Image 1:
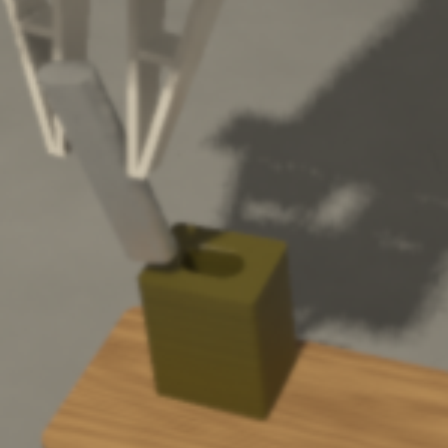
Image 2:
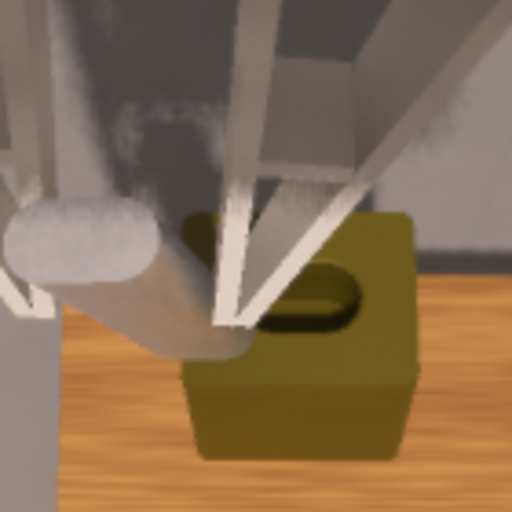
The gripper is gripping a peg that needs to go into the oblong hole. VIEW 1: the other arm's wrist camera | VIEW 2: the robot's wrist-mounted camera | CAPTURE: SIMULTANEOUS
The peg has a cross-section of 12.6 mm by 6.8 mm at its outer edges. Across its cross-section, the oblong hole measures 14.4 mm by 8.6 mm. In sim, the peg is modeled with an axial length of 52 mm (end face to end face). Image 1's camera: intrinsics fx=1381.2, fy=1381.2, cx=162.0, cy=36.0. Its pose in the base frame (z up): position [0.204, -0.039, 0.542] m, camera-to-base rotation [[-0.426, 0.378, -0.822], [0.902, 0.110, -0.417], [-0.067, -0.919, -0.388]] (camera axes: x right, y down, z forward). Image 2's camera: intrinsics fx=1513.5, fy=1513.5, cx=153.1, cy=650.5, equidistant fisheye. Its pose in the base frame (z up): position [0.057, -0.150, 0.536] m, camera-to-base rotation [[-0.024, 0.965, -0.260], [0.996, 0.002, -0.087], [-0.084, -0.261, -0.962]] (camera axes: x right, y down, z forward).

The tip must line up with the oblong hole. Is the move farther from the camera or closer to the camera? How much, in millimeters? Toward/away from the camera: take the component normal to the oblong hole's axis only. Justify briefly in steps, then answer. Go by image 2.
Image 2: tip at (199, 329), oblong hole at (299, 295)
Image 1: tip at (151, 250), oblong hole at (212, 261)
Let g be the gap along the axis, d the offset away from image 2's camera, and s the offset to the right in image 2
s ≈ -11.5 mm
In image 2 it looks -3.9 mm out along the axis: 0.37 g + 0.93 d + 0.08 s = -3.9
In image 1 it looks 3.9 mm out along the axis: 0.78 g + 0.57 d - 0.25 s = 3.9
Solving: g = 5.2 mm, d = -5.3 mm
So: Farther, 5.3 mm
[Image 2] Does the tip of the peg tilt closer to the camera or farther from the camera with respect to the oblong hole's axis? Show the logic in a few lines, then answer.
Tip at (199, 329)
50 mm back along its center line: (86, 244)
If it were straight, that would be at (163, 118)
The difference has a component of 111.6 px closer to the camera
At about 11.11 px/mm, that's 111.6 / 11.11 = 10.0 mm
Its tail end leans asin(10.0 / 50) = 12° that way, so its tip points farther from the camera
So: Farther
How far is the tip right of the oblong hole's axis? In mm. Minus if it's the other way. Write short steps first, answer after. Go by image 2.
Tip at (199, 329), oblong hole at (299, 295)
Gap along the axis ≈ 5.1 mm
Pushed straight in, it lands at (202, 344)
Its miss has a component of 100.3 px left
Scale that way ≈ 8.71 px/mm
Offset = 100.3 / 8.71 = 11.5 mm
So: -11.5
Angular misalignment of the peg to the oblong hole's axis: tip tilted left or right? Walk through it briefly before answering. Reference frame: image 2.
Tip at (199, 329)
50 mm back along its center line: (86, 244)
If it were straight, that would be at (163, 118)
The difference has a component of 85.1 px left
At about 12.54 px/mm, that's 85.1 / 12.54 = 6.8 mm
Its tail end leans asin(6.8 / 50) = 8° that way, so its tip points right
So: Right
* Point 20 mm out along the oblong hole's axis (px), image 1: (202, 185)
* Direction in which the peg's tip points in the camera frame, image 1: [0.31, 0.75, 0.58]
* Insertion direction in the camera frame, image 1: [0.12, 0.87, 0.49]
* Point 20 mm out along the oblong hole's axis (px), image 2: (300, 225)
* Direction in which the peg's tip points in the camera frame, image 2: [0.21, -0.07, 0.98]
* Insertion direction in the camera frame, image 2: [0.09, 0.14, 0.99]
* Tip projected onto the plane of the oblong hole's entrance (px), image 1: (154, 268)
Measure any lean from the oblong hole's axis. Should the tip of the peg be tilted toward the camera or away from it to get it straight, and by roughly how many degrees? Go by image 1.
Toward the camera, 7°
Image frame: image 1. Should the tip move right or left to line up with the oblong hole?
Right
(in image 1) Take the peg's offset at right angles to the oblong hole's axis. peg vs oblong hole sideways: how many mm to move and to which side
12.6 mm, right
